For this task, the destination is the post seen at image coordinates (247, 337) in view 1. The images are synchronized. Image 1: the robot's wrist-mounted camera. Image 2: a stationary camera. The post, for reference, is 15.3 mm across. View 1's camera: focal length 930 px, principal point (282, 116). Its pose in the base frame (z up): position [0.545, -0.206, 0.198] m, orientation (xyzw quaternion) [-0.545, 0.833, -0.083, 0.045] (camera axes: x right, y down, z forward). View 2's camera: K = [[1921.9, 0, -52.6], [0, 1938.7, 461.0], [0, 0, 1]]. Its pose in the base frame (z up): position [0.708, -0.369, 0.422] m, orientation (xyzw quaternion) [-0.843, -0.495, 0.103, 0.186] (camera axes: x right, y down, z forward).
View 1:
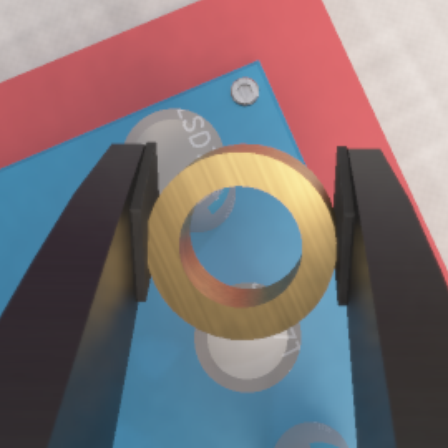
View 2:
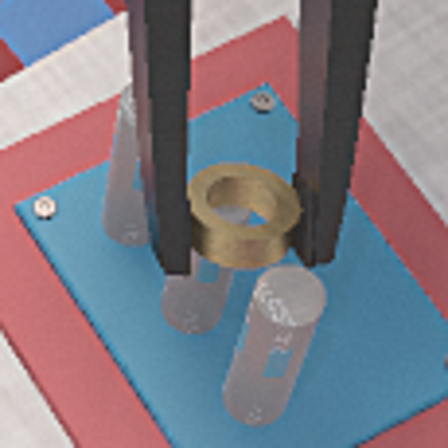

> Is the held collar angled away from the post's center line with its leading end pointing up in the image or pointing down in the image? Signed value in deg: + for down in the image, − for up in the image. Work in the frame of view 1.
-17
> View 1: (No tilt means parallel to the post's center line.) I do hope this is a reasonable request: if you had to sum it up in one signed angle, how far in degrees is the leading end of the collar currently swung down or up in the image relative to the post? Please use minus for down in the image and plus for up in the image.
+17°
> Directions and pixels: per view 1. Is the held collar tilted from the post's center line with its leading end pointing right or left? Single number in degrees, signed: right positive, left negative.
5
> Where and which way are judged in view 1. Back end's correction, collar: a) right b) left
a
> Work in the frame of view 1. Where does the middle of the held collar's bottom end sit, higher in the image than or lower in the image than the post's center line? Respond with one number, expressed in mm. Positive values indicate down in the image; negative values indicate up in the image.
-14.3
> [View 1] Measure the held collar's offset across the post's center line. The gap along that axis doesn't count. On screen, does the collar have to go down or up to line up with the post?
Down
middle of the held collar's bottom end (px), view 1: (247, 232)
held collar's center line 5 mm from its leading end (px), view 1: (243, 241)
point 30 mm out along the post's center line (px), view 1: (241, 350)
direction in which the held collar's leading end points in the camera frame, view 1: [0.07, -0.10, 0.99]
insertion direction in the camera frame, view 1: [-0.02, 0.19, 0.98]
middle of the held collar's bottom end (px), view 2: (236, 230)
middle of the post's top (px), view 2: (221, 192)
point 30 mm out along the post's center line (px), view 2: (241, 112)
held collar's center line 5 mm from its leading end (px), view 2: (240, 212)
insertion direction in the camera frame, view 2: [-0.01, 0.41, 0.91]
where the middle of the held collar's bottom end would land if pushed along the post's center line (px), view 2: (231, 249)
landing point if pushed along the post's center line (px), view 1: (248, 235)
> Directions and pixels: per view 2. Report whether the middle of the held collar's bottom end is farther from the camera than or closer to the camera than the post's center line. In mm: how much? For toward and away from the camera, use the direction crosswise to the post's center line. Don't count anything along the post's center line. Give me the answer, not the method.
13.3 mm closer
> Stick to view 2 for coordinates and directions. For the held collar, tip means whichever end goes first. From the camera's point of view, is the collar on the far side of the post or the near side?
The near side
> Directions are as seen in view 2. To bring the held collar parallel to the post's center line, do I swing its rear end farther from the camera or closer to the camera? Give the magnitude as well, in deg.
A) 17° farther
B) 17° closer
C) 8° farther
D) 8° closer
B
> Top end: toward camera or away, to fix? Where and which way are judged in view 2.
toward
